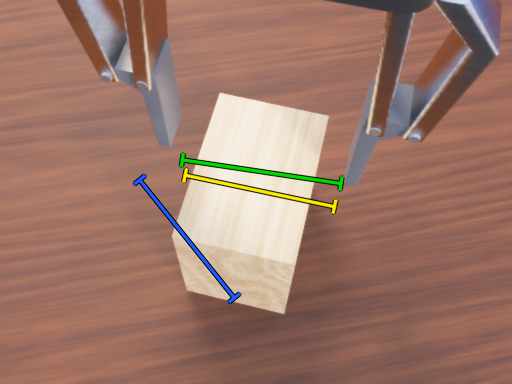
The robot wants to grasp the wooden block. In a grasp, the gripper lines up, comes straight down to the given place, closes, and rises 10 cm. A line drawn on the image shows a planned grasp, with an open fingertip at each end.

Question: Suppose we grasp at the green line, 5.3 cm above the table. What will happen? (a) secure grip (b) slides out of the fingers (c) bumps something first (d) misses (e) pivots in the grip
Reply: a
